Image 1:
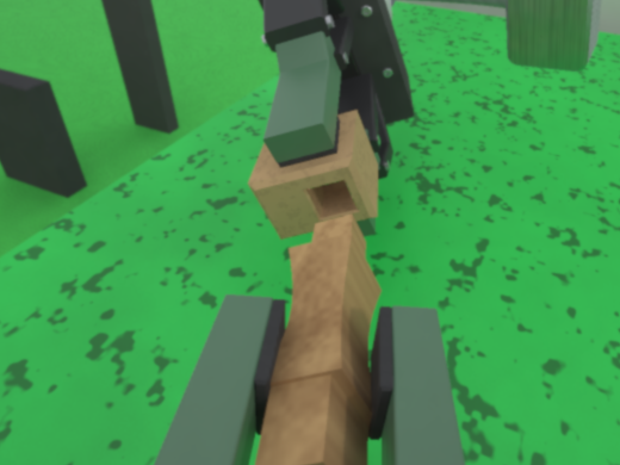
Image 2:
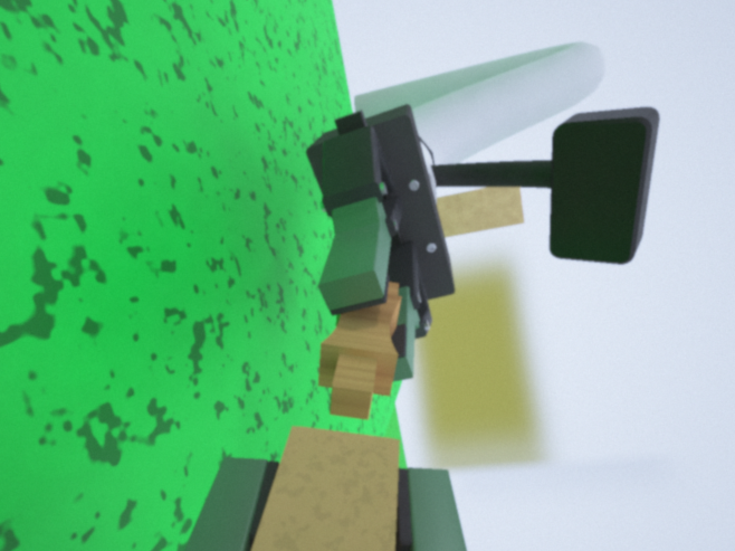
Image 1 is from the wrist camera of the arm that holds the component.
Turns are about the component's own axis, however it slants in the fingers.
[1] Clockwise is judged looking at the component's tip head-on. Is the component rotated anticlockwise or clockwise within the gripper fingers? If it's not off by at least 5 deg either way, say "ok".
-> clockwise
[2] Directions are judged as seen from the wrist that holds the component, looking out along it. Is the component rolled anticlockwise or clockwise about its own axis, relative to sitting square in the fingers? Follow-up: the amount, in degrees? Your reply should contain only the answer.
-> anticlockwise, 25 deg
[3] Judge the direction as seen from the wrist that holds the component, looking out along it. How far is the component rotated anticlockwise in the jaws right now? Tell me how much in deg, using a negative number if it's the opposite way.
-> +25
